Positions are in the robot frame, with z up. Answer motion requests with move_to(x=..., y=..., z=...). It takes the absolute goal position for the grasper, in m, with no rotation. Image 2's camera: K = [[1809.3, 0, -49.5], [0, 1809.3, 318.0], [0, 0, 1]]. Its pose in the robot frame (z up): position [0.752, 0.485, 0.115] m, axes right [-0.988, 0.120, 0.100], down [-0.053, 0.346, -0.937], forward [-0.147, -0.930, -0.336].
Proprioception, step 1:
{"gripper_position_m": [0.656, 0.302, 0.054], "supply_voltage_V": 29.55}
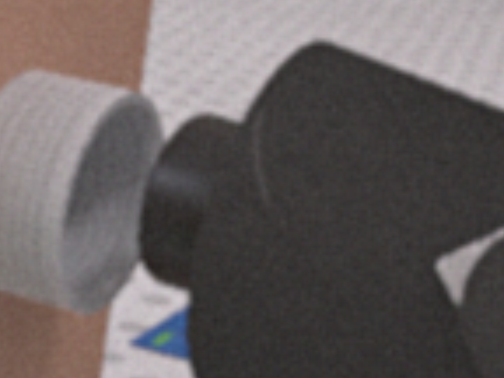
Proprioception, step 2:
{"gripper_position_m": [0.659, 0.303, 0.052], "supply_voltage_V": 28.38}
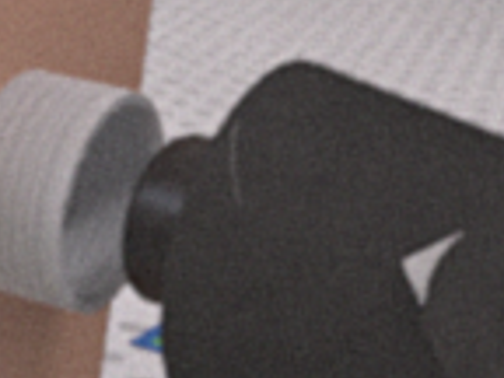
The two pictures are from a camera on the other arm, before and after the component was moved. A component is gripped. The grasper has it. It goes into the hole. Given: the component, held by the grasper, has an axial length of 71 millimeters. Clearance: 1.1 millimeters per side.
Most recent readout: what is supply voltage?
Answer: 28.38 V
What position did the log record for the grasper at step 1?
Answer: [0.656, 0.302, 0.054]
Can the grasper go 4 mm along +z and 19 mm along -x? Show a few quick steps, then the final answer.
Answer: Now at [0.659, 0.303, 0.052]
Move by [-0.019, 0.000, 0.004]
x: 0.659 - 0.019 = 0.640
y: 0.303 + 0.000 = 0.303
z: 0.052 + 0.004 = 0.056
Final answer: move_to(x=0.640, y=0.303, z=0.056)
